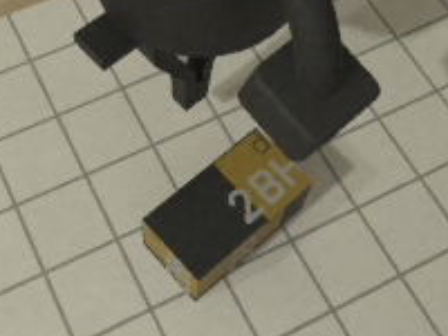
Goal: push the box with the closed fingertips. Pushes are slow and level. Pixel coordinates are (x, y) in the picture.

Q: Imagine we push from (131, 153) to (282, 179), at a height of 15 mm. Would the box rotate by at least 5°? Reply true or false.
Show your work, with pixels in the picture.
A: In the picture, it goes mostly right.
The center of mass is at (225, 213).
The push's line passes above the center of mass.
Pushing right, above the center of mass, turns it clockwise.
Answer: true
